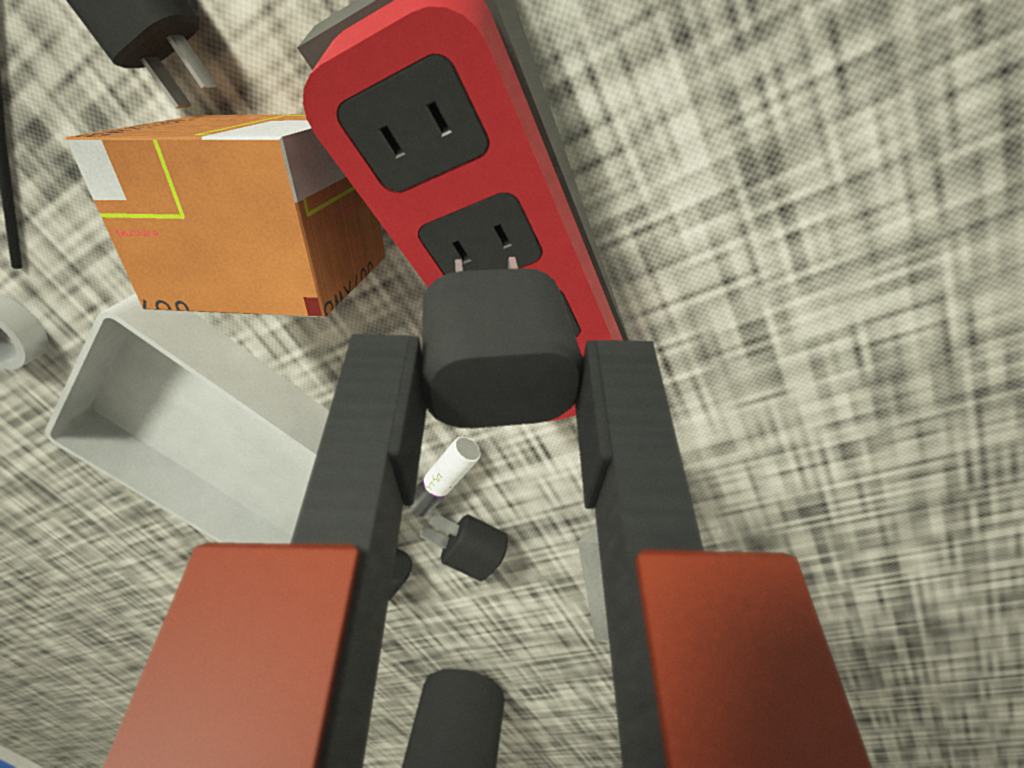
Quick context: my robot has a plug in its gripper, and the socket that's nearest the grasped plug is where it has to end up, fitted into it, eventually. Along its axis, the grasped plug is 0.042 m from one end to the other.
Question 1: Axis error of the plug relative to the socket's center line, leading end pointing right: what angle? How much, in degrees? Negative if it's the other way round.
-7
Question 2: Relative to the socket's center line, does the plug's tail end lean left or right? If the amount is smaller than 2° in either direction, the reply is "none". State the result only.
right
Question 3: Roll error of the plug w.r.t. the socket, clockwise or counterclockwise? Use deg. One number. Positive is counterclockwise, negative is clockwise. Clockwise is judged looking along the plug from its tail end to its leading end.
-26
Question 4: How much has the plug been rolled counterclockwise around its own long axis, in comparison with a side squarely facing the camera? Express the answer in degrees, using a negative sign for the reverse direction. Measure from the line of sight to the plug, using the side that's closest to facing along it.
-7
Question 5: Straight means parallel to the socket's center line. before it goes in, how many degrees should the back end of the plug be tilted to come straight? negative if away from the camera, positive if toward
-7°
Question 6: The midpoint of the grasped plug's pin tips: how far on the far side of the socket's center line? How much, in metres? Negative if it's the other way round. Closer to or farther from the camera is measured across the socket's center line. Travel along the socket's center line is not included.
-0.0070
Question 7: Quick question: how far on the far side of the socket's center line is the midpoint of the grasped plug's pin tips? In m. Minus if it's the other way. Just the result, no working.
-0.0070
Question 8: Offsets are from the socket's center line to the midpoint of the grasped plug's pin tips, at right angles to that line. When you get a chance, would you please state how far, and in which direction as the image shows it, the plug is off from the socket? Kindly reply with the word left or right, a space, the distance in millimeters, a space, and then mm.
right 1.5 mm
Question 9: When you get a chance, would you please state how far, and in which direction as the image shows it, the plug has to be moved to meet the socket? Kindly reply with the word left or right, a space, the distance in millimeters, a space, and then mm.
left 1.5 mm
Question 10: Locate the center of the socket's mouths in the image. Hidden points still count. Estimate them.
(481, 244)
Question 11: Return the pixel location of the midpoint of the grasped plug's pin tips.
(485, 269)
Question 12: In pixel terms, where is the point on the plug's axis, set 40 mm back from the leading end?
(504, 385)
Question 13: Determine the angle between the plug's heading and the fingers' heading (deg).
10°
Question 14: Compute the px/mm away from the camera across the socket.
3.0
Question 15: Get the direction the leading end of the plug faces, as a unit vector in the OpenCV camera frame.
[-0.12, -0.69, 0.72]
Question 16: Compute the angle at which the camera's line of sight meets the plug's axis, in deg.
32°
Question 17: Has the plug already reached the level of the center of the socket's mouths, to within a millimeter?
no
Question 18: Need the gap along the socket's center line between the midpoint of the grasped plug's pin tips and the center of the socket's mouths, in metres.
0.0196 m
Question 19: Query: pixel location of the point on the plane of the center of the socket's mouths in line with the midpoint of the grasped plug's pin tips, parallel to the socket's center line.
(488, 222)
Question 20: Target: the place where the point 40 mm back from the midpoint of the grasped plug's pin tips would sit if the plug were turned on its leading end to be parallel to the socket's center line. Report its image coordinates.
(477, 401)
